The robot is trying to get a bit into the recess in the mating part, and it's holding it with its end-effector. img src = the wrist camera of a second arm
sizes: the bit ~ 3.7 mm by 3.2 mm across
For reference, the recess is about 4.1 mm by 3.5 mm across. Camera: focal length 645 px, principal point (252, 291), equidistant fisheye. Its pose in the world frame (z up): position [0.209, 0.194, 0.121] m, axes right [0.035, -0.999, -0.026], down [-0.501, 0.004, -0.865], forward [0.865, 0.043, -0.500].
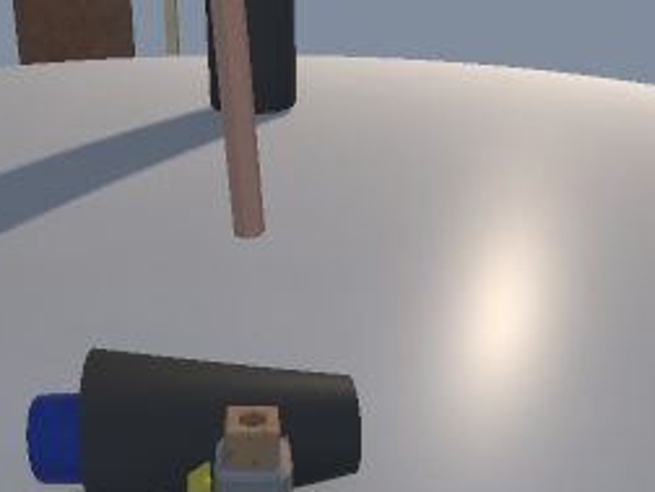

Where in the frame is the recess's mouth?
(252, 418)

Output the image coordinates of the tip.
(249, 234)

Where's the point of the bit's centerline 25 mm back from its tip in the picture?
(228, 14)

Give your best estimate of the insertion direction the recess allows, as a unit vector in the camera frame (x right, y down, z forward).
[0.00, 0.95, 0.31]

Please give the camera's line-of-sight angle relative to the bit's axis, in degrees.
73°

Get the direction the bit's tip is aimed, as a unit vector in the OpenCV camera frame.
[0.09, 0.92, 0.37]

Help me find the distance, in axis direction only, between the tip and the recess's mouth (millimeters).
26.3 mm

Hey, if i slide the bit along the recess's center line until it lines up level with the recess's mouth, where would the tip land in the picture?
(250, 433)

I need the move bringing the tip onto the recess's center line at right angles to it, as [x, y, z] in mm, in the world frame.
[4.0, -0.1, -0.8]

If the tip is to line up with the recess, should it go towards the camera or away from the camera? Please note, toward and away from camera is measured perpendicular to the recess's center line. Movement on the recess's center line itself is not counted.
away

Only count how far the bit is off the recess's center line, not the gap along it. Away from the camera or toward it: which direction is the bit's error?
Toward the camera.

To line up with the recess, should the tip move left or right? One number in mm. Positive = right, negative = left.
0.3

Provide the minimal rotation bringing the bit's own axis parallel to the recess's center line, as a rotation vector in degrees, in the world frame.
[5, 4, -1]

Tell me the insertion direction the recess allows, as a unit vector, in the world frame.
[-0.20, 0.02, -0.98]

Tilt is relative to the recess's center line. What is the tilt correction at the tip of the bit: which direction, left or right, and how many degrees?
Left, 5°

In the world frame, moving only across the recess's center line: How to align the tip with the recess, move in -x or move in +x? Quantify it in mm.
+x, 4.0 mm

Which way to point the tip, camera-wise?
Toward the camera.

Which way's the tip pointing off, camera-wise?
Away from the camera.

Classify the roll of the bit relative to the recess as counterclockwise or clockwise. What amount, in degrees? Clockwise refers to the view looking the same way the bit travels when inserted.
Unclear from this view: probably between 42° clockwise and 4° clockwise. I'd look again from closer, or from another side.

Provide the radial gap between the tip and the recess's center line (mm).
4.1 mm
